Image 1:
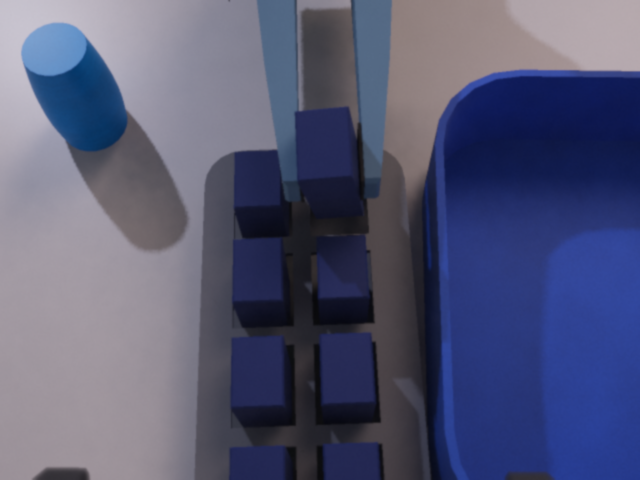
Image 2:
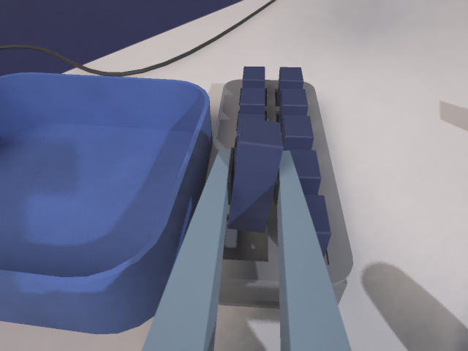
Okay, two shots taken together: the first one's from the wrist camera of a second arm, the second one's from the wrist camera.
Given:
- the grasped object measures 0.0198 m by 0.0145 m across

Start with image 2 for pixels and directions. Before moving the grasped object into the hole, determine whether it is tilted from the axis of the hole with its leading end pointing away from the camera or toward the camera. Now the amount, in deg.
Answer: toward, 10°
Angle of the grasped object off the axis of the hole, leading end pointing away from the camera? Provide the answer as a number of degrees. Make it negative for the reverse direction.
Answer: -10
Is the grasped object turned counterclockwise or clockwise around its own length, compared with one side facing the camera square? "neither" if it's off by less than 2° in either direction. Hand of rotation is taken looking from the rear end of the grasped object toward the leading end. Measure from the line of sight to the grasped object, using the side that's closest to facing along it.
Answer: counterclockwise
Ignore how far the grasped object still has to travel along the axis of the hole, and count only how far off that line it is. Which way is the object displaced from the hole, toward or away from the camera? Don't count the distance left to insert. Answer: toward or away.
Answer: away
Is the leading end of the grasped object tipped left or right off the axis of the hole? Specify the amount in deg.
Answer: left, 7°
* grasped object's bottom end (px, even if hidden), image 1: (338, 187)
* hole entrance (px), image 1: (338, 200)
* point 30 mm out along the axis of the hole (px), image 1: (338, 154)
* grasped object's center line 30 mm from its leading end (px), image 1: (327, 154)
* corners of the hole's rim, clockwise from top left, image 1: (308, 169), (365, 167), (369, 233), (310, 235)
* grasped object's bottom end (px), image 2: (246, 215)
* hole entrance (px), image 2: (246, 236)
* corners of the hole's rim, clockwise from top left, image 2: (227, 214), (267, 215), (268, 261), (222, 259)
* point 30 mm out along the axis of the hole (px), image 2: (247, 187)
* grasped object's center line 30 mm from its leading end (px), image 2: (257, 151)
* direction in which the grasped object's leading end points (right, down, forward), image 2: [-0.11, 0.83, 0.55]
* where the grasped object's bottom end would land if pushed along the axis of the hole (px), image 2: (246, 233)
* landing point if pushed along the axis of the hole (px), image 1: (338, 204)
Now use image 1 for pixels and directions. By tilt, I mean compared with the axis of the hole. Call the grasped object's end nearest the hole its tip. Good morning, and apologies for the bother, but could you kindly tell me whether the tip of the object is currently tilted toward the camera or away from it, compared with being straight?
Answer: Away
